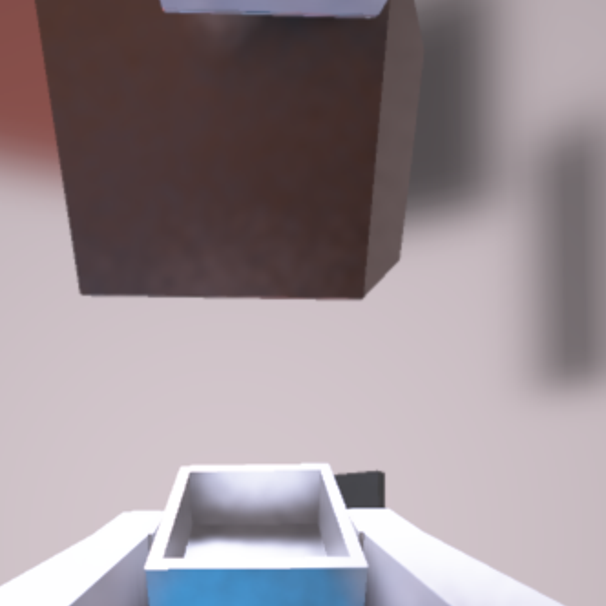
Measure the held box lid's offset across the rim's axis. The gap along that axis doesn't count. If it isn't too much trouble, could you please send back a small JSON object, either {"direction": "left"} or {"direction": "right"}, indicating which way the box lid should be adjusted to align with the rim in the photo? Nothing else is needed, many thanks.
{"direction": "left"}
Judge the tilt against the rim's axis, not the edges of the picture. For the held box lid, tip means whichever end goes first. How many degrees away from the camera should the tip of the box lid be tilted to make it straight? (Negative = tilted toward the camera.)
-5°
